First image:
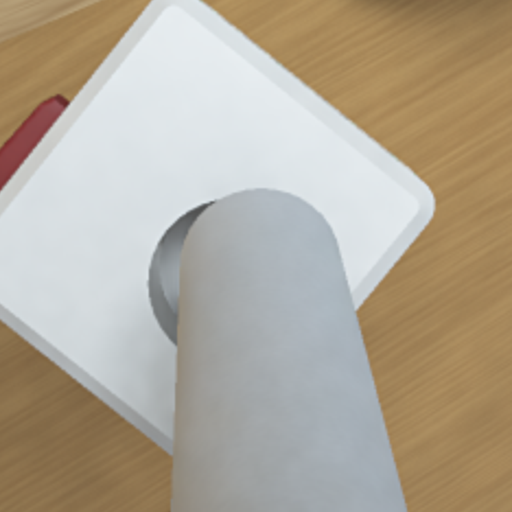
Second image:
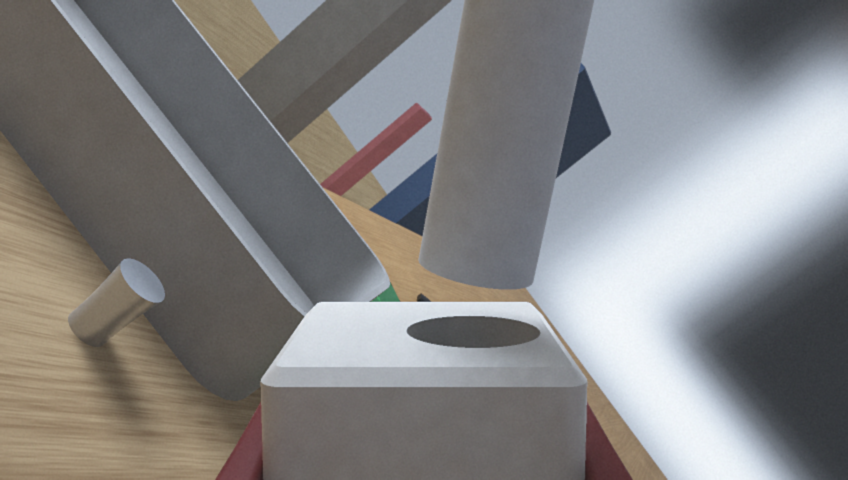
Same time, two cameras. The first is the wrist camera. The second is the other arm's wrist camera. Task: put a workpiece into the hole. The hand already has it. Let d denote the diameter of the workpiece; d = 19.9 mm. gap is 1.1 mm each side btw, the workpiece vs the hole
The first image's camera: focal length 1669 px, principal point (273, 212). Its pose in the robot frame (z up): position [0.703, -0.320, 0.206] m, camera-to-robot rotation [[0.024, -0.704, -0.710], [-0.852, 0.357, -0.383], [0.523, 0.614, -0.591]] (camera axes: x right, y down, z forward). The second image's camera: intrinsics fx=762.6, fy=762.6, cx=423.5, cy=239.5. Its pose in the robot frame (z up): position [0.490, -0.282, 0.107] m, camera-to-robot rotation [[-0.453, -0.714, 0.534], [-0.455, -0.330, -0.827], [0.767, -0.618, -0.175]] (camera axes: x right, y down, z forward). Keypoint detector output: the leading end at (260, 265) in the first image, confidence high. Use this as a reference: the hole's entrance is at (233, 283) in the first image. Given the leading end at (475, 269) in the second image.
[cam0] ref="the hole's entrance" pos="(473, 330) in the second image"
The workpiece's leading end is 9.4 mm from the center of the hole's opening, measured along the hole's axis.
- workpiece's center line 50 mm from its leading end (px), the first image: (278, 432)
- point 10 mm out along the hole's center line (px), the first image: (230, 294)
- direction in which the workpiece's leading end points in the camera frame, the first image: [-0.04, -0.29, 0.96]
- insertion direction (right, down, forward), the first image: [0.02, -0.09, 1.00]
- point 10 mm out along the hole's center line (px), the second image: (473, 270)
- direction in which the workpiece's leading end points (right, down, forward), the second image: [-0.17, 0.96, 0.24]
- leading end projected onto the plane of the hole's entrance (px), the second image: (475, 323)
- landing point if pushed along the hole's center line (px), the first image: (262, 256)

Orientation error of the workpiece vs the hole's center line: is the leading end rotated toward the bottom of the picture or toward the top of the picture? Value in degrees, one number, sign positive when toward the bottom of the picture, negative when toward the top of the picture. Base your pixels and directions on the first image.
-11

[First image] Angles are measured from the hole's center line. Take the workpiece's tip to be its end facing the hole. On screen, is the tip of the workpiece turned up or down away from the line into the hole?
up

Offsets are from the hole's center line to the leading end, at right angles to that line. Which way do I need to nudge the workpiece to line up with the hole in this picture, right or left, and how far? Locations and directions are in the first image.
Left, 3.8 mm

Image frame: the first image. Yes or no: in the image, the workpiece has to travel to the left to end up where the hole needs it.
Yes

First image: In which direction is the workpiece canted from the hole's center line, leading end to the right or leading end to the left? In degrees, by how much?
left, 3°

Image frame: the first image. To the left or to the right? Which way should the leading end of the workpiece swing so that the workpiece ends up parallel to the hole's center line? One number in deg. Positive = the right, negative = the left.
3

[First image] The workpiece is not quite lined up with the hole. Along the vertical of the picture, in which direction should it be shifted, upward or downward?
Downward

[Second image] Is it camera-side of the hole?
No.
